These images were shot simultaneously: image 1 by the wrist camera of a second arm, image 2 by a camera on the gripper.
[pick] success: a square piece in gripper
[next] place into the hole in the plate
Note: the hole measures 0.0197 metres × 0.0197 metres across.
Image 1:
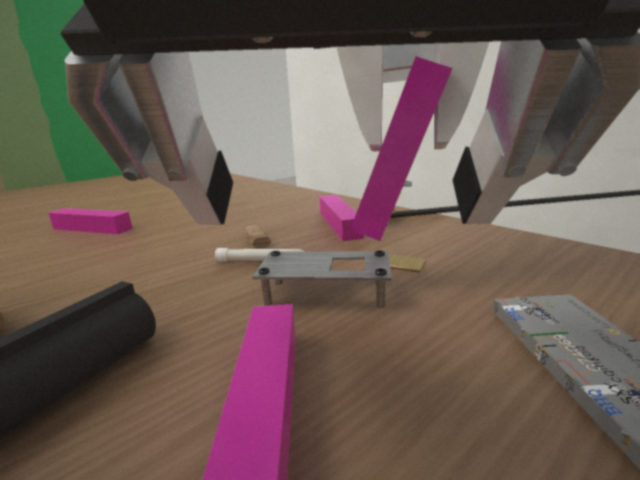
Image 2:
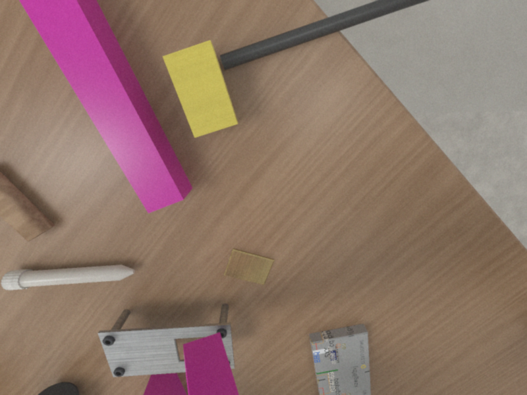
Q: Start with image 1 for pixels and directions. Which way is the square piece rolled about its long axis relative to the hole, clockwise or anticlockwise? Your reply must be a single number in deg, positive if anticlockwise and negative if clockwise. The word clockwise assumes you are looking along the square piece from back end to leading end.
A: -4
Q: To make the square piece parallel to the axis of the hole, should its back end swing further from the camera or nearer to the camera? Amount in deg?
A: 1 deg further
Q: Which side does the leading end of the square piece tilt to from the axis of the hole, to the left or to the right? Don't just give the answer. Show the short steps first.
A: Leading end at (366, 230)
50 mm back along its center line: (397, 152)
If it were straight, that would be at (365, 148)
The difference has a component of 31.8 px to the right
At about 1.78 px/mm, that's 31.8 / 1.78 = 17.9 mm
Its back end leans asin(17.9 / 50) = 21° that way, so its leading end points to the left
Answer: Left
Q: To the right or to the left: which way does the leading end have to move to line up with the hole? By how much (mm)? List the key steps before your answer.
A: Leading end at (366, 230), hole at (348, 263)
Gap along the axis ≈ 14.5 mm
Pushed straight in, it lands at (366, 252)
Its miss has a component of 18.5 px to the right
Scale that way ≈ 1.64 px/mm
Offset = 18.5 / 1.64 = 11.3 mm
Answer: 11.3 mm left
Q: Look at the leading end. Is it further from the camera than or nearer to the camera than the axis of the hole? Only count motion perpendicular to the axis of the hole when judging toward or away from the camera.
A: Further
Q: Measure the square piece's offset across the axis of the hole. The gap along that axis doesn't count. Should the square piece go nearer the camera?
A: Yes
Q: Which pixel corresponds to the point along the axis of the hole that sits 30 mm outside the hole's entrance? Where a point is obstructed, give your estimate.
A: (346, 214)
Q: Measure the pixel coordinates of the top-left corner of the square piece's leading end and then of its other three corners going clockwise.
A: (353, 221), (381, 231), (380, 241), (349, 230)
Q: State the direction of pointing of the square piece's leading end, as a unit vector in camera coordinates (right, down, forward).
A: [-0.30, 0.88, 0.37]
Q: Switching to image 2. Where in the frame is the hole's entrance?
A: (193, 350)
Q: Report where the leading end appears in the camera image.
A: (202, 351)
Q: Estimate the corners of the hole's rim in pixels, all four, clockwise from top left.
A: (174, 339), (207, 337), (210, 360), (179, 362)
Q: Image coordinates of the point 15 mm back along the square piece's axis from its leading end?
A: (208, 378)
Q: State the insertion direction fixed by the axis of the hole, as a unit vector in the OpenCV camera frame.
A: [-0.05, -0.33, 0.94]
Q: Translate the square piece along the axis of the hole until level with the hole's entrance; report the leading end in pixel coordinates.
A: (207, 328)
